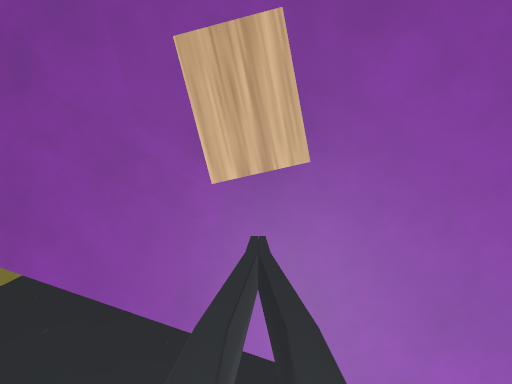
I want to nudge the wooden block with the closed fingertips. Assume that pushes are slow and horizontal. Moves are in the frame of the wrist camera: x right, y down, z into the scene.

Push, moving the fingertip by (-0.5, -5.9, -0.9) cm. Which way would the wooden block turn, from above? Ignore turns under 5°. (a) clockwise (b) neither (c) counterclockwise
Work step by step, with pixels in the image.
The push goes from (258, 252) to (250, 159).
In the image, it goes mostly up.
The center of mass is at (247, 111). Projected to the push's height, it's at (246, 107).
The push's line passes through the center of mass.
Pushing up, through the center of mass, slides it with almost no turn.
Answer: b

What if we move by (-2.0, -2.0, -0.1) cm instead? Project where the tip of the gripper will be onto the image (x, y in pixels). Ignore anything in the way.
(227, 221)

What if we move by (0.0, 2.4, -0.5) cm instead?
(258, 292)
